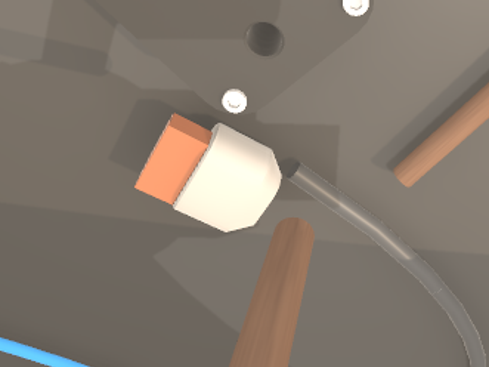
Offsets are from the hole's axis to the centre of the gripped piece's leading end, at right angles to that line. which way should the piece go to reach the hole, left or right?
left
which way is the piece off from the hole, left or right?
right
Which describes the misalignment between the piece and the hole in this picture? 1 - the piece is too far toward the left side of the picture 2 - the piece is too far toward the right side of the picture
2
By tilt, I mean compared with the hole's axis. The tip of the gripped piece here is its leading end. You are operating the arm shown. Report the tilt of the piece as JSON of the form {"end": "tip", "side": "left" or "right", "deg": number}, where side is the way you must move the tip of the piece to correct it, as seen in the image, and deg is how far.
{"end": "tip", "side": "left", "deg": 6}
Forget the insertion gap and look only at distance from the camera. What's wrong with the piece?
Too far from the camera.
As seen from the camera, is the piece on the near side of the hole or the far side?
far
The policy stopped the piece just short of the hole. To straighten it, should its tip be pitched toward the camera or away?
Its tip should be pitched toward the camera.
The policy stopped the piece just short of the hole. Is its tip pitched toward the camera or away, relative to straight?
Its tip is pitched away from the camera.
